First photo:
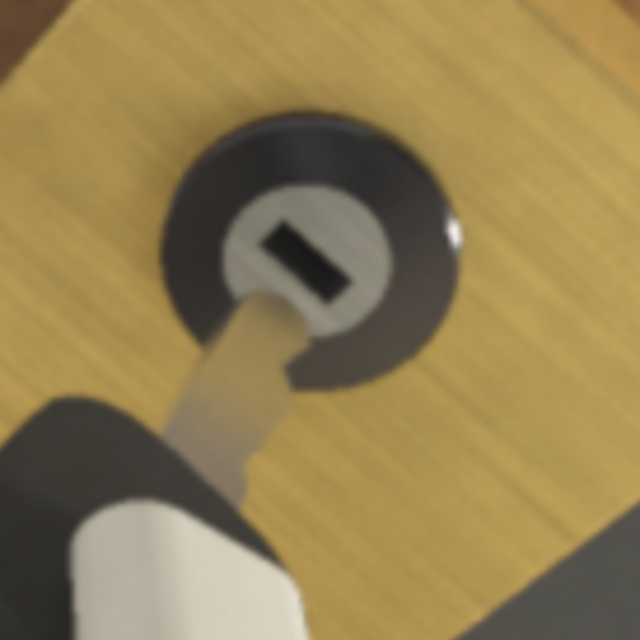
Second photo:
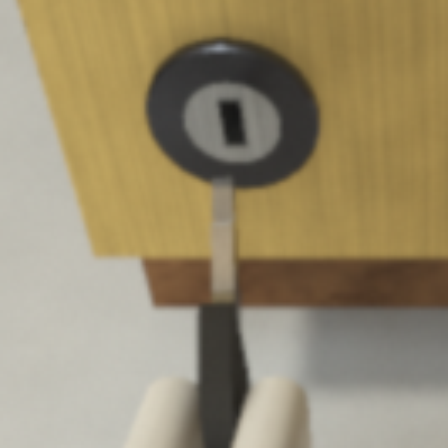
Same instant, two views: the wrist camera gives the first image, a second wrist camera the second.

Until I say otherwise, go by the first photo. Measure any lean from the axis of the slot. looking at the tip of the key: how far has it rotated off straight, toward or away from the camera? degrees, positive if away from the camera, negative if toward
-3°

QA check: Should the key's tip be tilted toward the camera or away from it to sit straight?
The tip should be tilted 3° away from the camera.

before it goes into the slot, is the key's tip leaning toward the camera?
yes

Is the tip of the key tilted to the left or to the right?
The tip is tilted to the right.

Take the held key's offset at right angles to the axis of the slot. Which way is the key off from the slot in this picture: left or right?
left

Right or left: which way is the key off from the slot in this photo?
It's off to the left.

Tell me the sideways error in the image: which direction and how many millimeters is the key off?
Left, 0.7 mm
